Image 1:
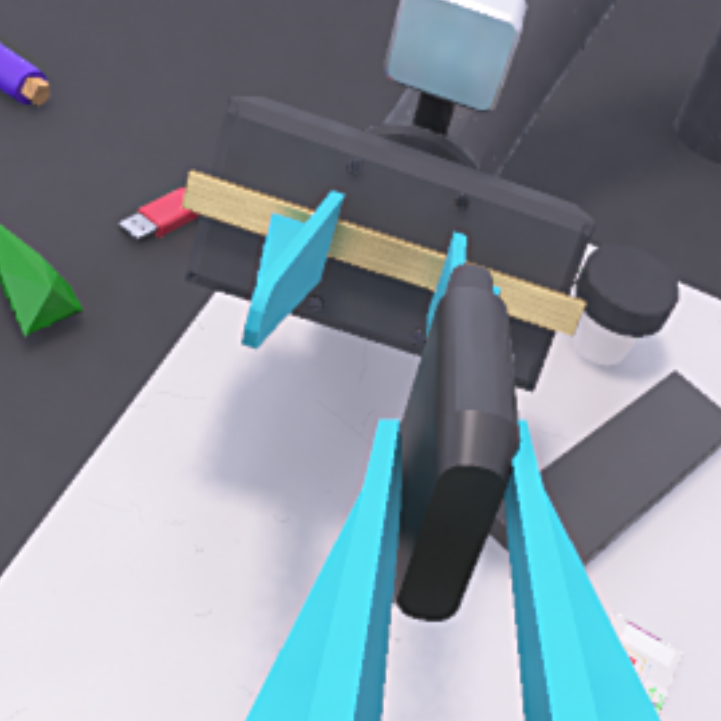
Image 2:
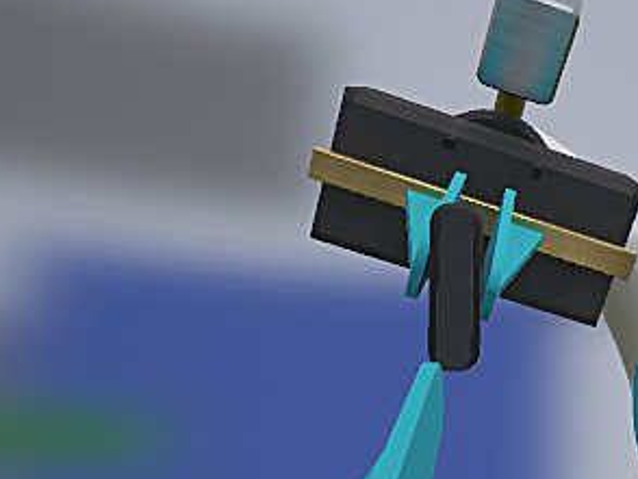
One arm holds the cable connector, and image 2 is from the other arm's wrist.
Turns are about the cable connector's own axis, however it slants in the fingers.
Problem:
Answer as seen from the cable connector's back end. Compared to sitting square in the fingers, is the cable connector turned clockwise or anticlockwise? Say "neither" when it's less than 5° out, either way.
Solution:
Clockwise

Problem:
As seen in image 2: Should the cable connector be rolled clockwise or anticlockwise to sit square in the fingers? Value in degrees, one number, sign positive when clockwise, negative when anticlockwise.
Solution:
16

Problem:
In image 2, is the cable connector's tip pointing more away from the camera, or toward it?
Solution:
Toward

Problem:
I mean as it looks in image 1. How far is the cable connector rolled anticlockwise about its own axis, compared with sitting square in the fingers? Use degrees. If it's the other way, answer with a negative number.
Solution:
-16
